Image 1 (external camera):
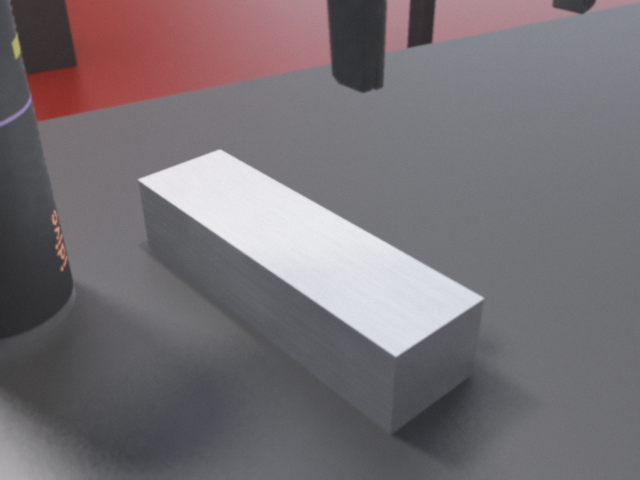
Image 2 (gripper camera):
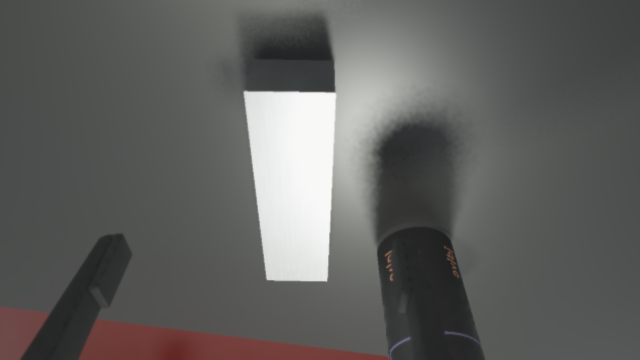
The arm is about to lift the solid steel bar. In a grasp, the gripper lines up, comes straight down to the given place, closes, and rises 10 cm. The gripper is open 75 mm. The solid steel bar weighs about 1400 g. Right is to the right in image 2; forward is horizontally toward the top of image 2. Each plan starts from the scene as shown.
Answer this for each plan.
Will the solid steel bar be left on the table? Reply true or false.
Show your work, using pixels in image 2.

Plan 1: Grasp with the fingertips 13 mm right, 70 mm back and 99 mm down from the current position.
Open fingertips: (249, 188) and (379, 189)
Their height above the table: 18 mm
Way in: clear.
The fingers overlap it by 13 mm from their tips.
Width at the pads: 40 mm
Once gripped, the pads press on it head-on.
Weight: about 1400 g
Center of mass: (295, 186), 1 mm horizontally from the middle of where it's gripped
The pads can hold that.
Answer: false

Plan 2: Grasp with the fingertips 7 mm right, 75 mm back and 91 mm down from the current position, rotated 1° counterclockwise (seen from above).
Open fingertips: (238, 204) and (369, 204)
Their height above the table: 26 mm
Way in: clear.
The fingers overlap it by 6 mm from their tips.
Width at the pads: 39 mm
Once gripped, the pads press on it head-on.
Weight: about 1400 g
Center of mass: (295, 186), 5 mm horizontally from the middle of where it's gripped
The pads can hold that.
Answer: false

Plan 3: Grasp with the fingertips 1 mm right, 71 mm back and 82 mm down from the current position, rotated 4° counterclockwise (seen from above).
Open fingertips: (224, 213) and (360, 208)
Their height above the table: 35 mm
Way in: clear.
Between the pads: nothing. They close 3 mm short of it.
Answer: true
